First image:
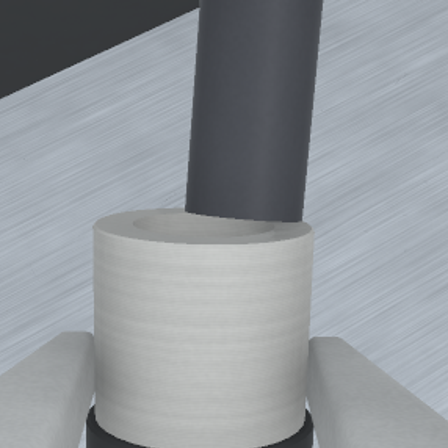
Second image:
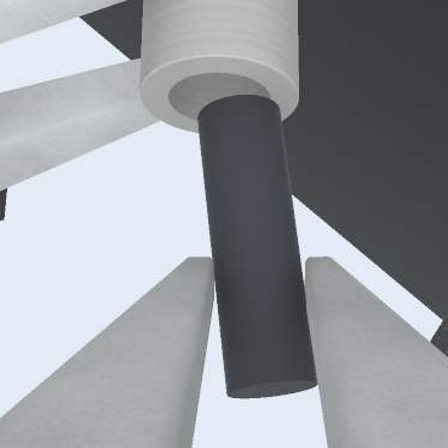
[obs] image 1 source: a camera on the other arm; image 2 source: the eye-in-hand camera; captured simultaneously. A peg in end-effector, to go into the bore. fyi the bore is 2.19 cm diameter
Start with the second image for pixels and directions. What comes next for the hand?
Tilt the peg's rear end 7° left, pivoting on its leading end. Move the peg 4.2 mm left and 4.7 mm to the near side. Then push it straight in.
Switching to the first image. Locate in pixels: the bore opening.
(203, 224)
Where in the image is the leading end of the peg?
(243, 216)
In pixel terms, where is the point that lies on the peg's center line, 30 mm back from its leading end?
(260, 13)
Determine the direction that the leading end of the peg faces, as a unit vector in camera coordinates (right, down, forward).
[-0.08, 0.98, 0.20]
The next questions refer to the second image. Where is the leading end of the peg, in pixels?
(238, 115)
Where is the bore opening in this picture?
(219, 99)
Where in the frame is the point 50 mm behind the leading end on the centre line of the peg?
(266, 337)
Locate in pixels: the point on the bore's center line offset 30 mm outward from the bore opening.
(218, 232)
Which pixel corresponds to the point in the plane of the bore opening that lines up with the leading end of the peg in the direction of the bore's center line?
(238, 110)
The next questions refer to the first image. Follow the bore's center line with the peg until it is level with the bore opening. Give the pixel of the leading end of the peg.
(243, 223)
